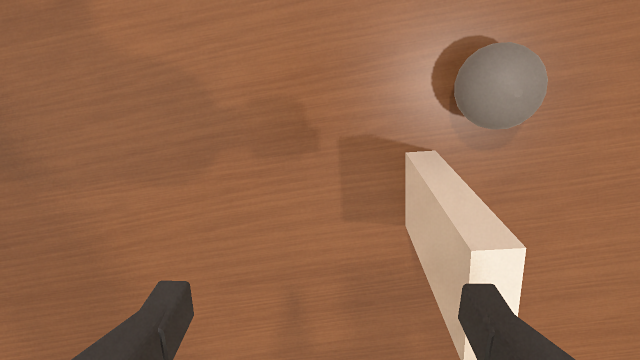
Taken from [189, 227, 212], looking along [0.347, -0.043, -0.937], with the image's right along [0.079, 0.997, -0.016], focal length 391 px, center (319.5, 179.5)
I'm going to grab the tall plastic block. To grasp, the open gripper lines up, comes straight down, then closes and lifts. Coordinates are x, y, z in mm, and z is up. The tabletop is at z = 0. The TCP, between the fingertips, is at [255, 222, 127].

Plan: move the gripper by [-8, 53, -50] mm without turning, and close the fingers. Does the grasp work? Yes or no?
No

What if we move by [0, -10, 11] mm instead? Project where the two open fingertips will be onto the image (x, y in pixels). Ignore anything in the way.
[135, 329] and [429, 332]

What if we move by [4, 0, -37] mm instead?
[228, 242] and [425, 244]
